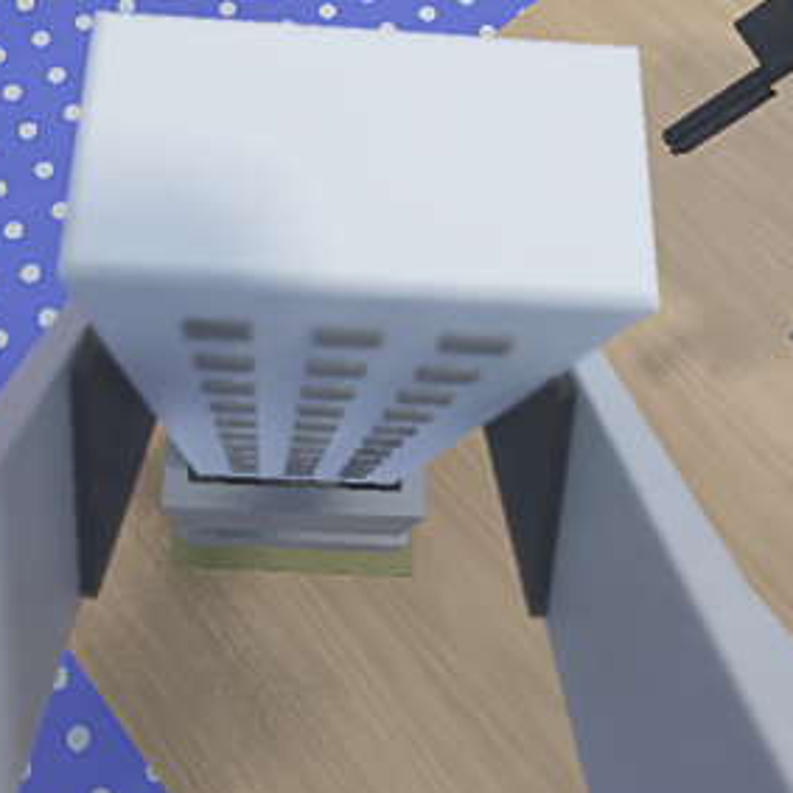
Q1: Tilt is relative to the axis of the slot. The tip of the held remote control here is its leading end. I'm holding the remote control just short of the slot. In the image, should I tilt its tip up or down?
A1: Down

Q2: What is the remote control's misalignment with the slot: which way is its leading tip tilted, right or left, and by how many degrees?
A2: Left, 2 degrees

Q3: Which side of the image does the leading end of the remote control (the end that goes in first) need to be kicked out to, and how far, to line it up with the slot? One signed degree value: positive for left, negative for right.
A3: -2°

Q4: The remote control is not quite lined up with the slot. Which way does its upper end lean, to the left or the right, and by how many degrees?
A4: To the right, 2°
